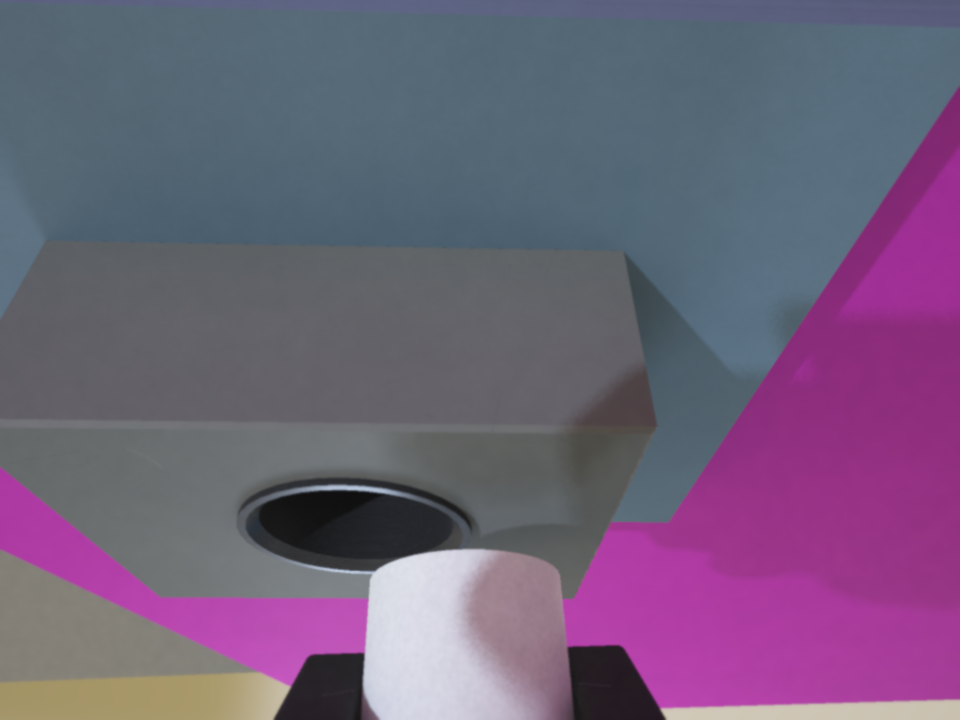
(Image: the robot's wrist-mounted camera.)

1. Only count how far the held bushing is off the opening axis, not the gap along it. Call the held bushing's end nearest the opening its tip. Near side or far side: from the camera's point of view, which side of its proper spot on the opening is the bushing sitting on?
Near side
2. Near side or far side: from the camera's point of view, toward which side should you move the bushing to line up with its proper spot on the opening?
Far side
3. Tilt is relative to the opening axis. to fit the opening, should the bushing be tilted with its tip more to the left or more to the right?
right
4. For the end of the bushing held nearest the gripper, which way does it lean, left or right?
right
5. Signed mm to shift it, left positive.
18 mm
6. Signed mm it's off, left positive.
-18 mm
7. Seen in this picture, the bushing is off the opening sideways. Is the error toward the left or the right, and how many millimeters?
Toward the right, 18 mm
